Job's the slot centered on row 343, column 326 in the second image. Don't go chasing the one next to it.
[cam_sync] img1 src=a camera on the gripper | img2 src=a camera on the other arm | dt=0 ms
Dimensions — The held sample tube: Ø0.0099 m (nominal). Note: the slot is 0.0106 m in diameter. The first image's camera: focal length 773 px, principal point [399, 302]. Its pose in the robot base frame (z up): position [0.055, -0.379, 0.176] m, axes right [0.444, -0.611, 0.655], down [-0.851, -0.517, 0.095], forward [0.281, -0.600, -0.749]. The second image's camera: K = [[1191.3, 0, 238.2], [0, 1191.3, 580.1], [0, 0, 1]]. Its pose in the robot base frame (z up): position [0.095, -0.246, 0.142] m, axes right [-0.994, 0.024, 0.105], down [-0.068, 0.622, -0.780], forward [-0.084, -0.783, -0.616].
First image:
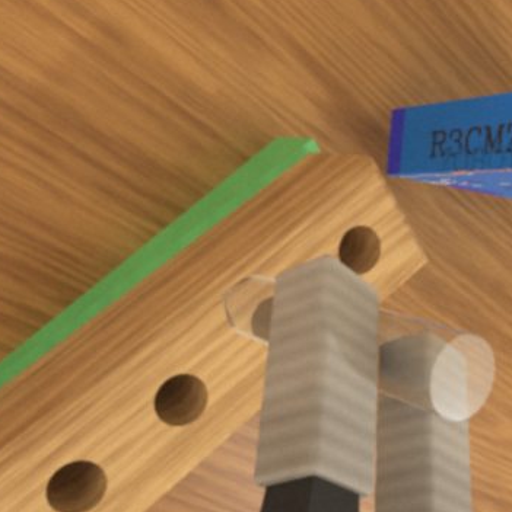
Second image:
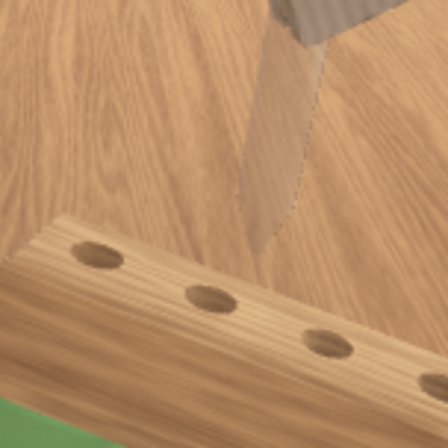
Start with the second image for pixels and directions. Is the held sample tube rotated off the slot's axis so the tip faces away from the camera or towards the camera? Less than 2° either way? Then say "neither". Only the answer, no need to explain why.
Towards
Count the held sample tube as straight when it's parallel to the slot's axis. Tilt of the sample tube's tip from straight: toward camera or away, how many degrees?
Toward, 3°
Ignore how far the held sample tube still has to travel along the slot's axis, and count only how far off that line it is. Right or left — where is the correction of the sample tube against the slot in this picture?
Right
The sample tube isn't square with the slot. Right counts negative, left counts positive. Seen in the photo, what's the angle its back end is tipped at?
5°
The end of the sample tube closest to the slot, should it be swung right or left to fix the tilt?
It should be swung left.
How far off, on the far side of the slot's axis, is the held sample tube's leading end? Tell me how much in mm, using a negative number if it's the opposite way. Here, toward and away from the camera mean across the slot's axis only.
-17
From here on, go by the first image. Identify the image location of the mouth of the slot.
[181, 400]
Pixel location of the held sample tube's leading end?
[228, 297]
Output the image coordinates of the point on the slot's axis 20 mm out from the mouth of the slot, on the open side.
[219, 434]
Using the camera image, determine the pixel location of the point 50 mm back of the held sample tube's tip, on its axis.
[429, 366]
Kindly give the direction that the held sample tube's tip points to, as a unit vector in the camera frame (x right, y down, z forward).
[-0.63, -0.17, 0.76]
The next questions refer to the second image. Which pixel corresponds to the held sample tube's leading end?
[255, 251]
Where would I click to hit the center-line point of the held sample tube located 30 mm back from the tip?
[291, 65]
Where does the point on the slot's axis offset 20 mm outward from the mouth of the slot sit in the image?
[359, 248]
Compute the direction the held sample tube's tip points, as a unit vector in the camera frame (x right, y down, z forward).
[-0.18, 0.79, 0.59]
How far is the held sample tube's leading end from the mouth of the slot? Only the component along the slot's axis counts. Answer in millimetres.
21 mm
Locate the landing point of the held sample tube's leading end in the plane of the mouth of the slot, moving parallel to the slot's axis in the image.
[225, 358]
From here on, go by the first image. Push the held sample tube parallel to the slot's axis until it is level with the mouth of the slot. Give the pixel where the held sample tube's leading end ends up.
[185, 276]
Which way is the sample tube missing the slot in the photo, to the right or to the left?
It's missing it to the right.
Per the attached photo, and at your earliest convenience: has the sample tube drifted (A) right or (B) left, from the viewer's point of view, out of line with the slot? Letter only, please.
A
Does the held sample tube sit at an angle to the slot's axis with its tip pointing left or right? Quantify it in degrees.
Left, 6°
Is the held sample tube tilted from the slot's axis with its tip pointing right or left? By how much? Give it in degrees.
Left, 6°
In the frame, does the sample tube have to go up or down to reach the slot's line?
It has to go down in the frame.
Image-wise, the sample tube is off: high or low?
High
